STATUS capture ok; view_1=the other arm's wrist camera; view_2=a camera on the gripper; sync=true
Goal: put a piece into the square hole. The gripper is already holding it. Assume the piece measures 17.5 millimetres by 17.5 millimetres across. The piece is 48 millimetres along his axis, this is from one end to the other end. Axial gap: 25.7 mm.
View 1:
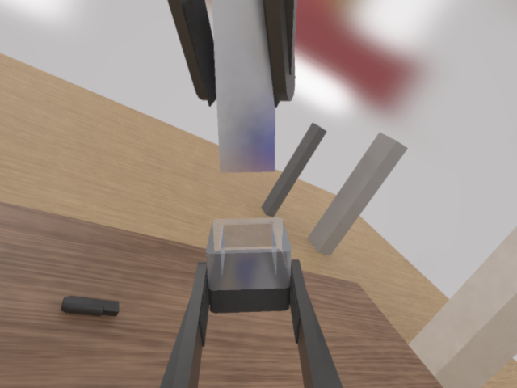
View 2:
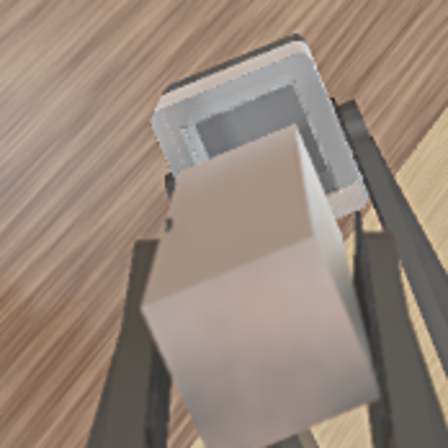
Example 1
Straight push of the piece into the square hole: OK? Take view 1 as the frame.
Yes. It's lined up and straight, so guide it straight in.

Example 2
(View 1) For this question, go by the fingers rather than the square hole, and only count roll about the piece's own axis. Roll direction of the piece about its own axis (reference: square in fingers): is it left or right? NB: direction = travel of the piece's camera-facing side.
Right
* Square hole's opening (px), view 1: [248, 233]
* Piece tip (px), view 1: [247, 165]
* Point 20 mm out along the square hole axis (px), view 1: [247, 181]
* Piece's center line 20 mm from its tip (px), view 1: [246, 105]
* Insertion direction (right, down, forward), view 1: [0.01, 0.95, 0.33]
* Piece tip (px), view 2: [261, 203]
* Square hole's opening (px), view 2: [260, 159]
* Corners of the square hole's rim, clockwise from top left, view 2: [184, 129], [292, 85], [335, 189], [229, 233]
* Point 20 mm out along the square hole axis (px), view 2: [261, 194]
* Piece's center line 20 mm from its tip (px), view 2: [261, 251]
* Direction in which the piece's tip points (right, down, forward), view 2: [-0.07, -0.12, 0.99]
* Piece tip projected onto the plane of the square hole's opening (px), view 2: [260, 158]
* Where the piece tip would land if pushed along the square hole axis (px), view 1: [248, 233]

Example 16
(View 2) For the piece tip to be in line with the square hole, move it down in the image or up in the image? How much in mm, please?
0 mm
